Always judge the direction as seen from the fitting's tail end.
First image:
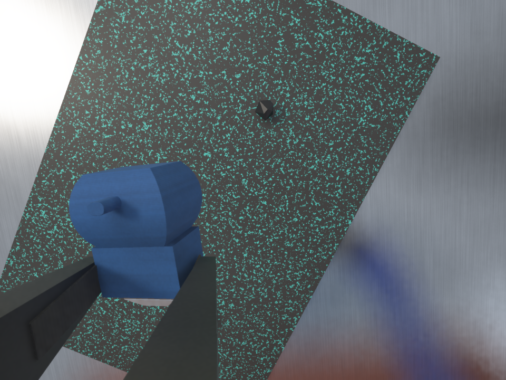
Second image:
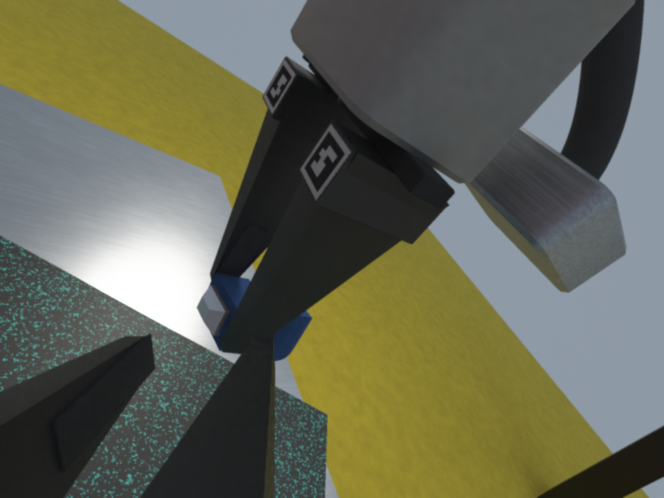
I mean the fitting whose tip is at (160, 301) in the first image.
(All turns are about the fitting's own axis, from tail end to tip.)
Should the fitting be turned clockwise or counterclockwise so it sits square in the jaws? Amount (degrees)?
13.0° counterclockwise
